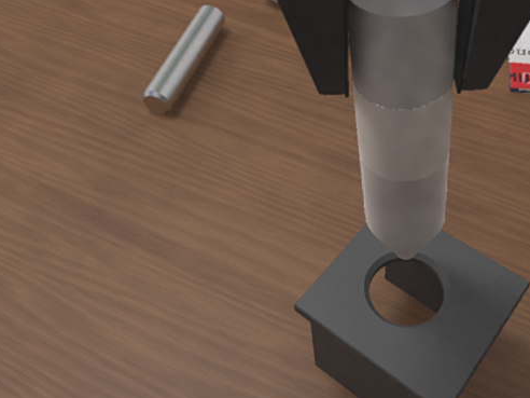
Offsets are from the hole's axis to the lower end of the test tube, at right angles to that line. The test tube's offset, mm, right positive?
-1.3 mm
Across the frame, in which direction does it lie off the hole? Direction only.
left
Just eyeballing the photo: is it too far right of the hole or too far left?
It's too far left.
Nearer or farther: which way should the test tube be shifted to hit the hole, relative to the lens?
Nearer
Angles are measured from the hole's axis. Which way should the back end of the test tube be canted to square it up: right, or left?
It should be canted right.
